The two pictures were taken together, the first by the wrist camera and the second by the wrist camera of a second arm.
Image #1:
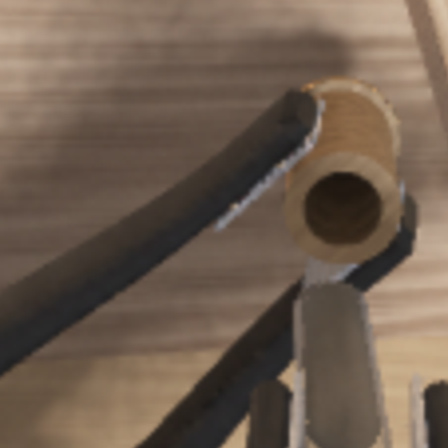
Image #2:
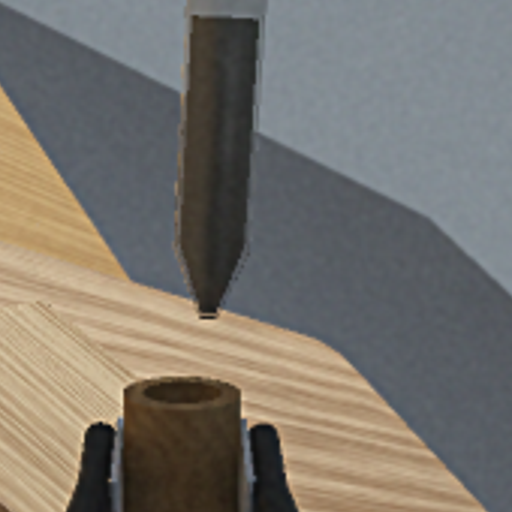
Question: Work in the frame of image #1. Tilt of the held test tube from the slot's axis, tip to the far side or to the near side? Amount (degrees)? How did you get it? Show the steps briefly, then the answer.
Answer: Tip at (327, 287)
30 mm back along its center line: (339, 387)
If it were straight, that would be at (330, 381)
The difference has a component of 6.1 px to the far side
At about 7.5 px/mm, that's 6.1 / 7.5 = 0.8 mm
Its back end leans asin(0.8 / 30) = 2° that way, so its tip points to the near side
Final answer: 2 deg to the near side

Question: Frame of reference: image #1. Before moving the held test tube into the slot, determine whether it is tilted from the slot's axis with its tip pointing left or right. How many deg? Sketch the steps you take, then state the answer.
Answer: Tip at (327, 287)
30 mm back along its center line: (339, 387)
If it were straight, that would be at (330, 381)
The difference has a component of 9.4 px right
At about 8.23 px/mm, that's 9.4 / 8.23 = 1.1 mm
Its back end leans asin(1.1 / 30) = 2° that way, so its tip points left
Final answer: 2 deg left

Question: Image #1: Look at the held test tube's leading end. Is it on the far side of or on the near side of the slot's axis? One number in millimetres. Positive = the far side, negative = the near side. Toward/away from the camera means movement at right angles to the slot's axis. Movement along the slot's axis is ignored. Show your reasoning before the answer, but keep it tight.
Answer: Image #1: tip at (327, 287), slot at (342, 209)
Image #2: tip at (207, 317), slot at (182, 392)
Let g be the gap along the axis, d the offset away from image #1's camera, and s the offset to the right in image #1
s ≈ -2.5 mm
In image #1 it looks 10.5 mm out along the axis: 0.34 g + 0.94 d + 0.01 s = 10.5
In image #2 it looks 10.1 mm out along the axis: 0.96 g - 0.19 d + 0.21 s = 10.1
Solving: g = 12.4 mm, d = 6.7 mm
Final answer: 6.7

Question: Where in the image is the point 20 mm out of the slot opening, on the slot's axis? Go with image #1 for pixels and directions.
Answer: (345, 260)

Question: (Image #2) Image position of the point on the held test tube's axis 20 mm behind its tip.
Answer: (216, 169)

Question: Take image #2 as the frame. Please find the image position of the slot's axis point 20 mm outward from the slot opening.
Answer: (183, 254)

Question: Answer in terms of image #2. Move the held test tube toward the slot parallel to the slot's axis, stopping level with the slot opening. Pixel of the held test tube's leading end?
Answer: (206, 405)

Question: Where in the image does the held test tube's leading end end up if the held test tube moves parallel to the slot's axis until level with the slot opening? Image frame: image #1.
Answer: (327, 254)
